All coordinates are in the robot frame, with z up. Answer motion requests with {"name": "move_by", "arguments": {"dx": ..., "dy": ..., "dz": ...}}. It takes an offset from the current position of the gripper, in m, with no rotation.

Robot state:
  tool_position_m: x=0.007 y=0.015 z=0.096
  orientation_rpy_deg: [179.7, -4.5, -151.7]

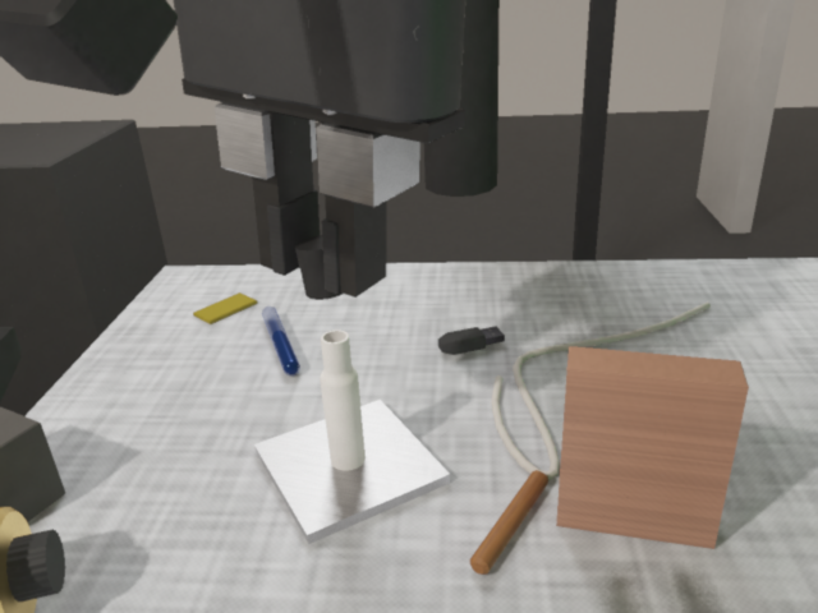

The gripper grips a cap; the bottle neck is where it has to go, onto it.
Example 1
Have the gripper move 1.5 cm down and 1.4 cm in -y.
{"name": "move_by", "arguments": {"dx": 0.000, "dy": -0.014, "dz": -0.015}}
